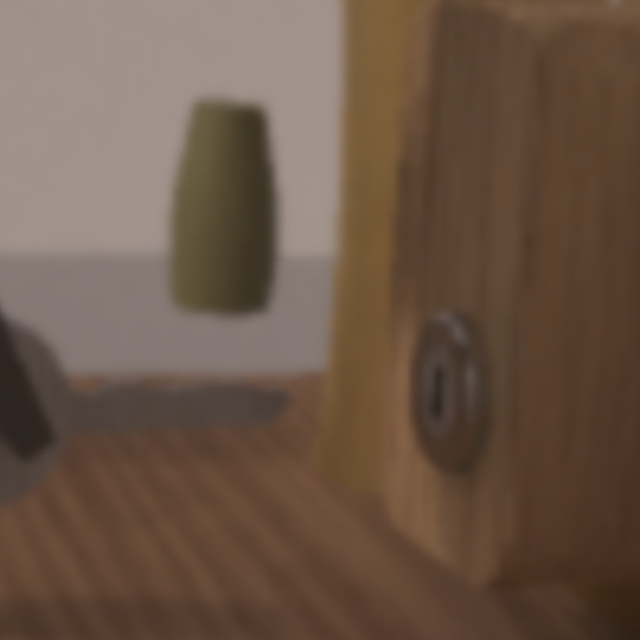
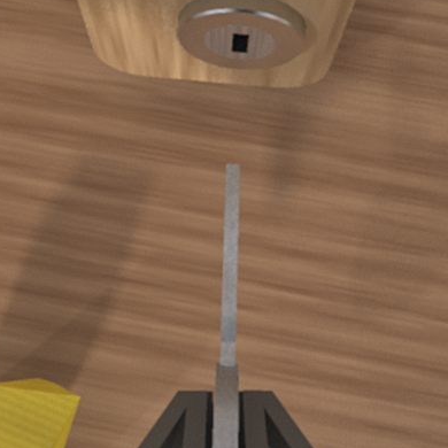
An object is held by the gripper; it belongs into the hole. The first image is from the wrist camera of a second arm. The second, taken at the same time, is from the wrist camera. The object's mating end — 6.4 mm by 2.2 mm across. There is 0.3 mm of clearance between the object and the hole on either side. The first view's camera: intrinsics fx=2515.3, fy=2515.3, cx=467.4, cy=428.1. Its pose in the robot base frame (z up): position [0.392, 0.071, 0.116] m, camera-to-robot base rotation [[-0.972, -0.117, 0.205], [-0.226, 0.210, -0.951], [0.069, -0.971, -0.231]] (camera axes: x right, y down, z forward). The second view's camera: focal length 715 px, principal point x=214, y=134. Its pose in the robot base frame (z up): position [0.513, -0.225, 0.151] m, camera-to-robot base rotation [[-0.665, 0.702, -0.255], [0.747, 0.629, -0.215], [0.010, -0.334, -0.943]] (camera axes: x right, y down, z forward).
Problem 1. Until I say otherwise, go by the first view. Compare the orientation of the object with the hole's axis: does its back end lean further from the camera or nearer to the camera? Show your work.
If it were straight, the object would be seen about 70° from end-on
It's seen about 67° from end-on
Its back end leans 70 - 67 = 3° nearer to the camera, so its tip points further from the camera
So: Nearer
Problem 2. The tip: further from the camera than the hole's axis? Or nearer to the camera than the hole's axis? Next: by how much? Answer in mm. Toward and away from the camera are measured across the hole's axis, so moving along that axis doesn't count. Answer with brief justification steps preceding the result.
The first view: tip at x=288, y=398, hole at x=438, y=392
The second view: tip at x=232, y=165, hole at x=240, y=43
Let g be the gap along the axis, d the offset away from the first view's camera, and s the offset downward in the first view
s ≈ 0.1 mm
In the first view it looks 20.1 mm out along the axis: 0.92 g + 0.39 d = 20.1
In the second view it looks 0.6 mm across the axis (right is positive): -0.97 d + 0.23 s = 0.6
Solving: g = 22.1 mm, d = -0.6 mm
So: 0.6 mm nearer
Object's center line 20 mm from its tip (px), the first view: x=146, y=404
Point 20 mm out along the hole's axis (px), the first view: x=301, y=396
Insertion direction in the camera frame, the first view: [0.92, -0.03, 0.40]
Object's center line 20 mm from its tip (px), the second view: x=229, y=291
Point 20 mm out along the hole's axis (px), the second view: x=230, y=153
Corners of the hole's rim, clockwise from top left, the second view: x=232, y=32, x=249, y=34, x=247, y=53, x=231, y=51
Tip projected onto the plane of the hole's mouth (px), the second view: x=243, y=43
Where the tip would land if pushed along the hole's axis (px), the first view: x=439, y=393
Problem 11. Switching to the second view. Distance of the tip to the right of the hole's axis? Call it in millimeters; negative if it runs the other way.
0.6
